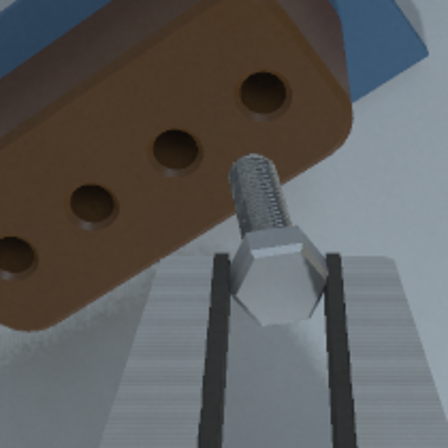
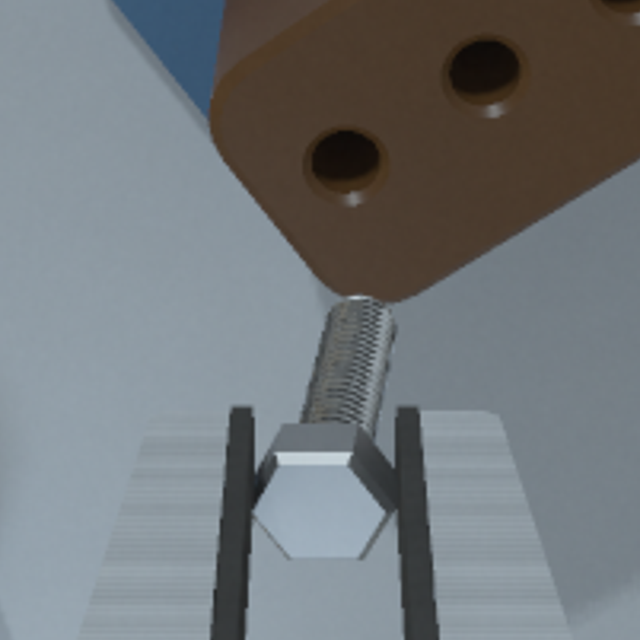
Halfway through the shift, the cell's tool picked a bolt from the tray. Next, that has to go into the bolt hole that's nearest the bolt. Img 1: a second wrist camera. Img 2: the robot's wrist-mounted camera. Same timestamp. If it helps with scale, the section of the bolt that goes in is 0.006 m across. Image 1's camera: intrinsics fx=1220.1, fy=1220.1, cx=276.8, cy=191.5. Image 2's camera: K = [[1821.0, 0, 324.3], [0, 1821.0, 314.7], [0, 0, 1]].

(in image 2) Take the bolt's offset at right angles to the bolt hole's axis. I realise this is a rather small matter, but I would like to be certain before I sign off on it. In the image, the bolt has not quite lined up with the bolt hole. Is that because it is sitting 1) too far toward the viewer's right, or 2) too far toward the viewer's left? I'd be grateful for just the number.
1
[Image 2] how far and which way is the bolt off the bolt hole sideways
0.9 mm right
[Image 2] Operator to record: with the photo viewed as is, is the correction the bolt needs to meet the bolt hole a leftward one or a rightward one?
Leftward
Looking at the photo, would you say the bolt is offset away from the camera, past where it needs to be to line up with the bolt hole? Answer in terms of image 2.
Yes
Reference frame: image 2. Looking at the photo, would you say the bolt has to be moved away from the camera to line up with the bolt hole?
No
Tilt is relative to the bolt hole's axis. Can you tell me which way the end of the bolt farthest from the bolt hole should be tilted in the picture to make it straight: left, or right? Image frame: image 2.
Right
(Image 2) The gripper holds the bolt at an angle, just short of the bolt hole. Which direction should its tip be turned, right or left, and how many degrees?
Left, 8 degrees
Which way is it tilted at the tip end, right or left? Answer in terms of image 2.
right
